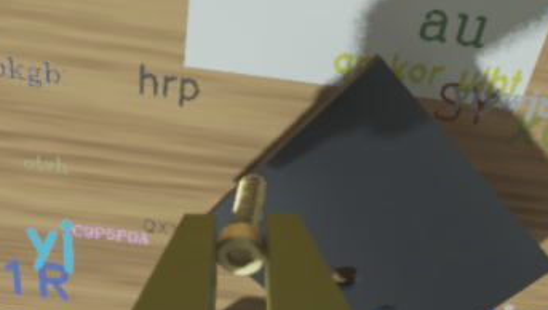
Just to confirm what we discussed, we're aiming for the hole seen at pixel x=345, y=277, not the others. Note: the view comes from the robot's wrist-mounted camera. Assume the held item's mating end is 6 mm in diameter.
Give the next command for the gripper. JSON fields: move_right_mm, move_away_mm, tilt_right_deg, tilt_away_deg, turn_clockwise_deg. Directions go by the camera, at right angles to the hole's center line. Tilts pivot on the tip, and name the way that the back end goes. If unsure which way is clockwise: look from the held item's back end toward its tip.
{"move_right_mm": 17.1, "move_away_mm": 33.0, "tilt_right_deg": 8, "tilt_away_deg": -6, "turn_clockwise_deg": 0}
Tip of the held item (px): (253, 185)
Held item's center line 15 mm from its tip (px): (245, 226)
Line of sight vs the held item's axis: 32 deg
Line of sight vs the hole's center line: 35 deg
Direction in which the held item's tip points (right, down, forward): [0.12, -0.64, 0.76]
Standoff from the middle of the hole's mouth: 7 mm
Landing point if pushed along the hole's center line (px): (252, 173)
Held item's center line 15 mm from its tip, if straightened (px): (254, 217)
